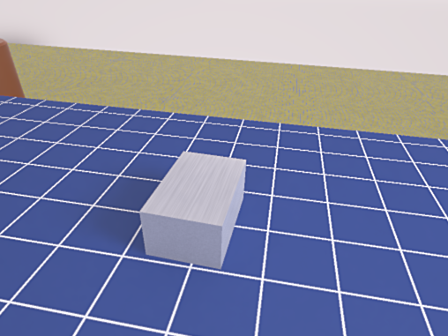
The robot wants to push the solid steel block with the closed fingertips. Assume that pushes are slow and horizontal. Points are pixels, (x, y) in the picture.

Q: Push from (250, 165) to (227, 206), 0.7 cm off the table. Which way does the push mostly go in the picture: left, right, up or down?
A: down

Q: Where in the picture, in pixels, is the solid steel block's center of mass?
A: (200, 203)

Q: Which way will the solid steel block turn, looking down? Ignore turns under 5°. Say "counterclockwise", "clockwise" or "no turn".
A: clockwise
